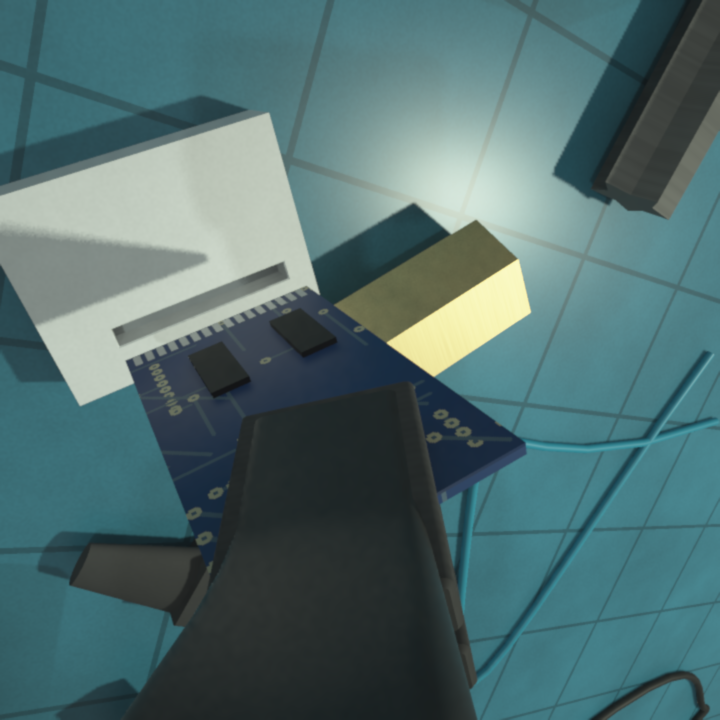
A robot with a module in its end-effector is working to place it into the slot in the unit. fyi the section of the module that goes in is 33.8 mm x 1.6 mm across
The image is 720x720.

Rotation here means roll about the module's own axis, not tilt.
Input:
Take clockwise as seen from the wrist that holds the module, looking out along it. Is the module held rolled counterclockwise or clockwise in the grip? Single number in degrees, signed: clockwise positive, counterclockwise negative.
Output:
1
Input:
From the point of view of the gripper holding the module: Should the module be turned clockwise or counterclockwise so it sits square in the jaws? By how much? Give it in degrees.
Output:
1° counterclockwise
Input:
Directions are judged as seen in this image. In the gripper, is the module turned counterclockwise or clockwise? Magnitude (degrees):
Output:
1° clockwise
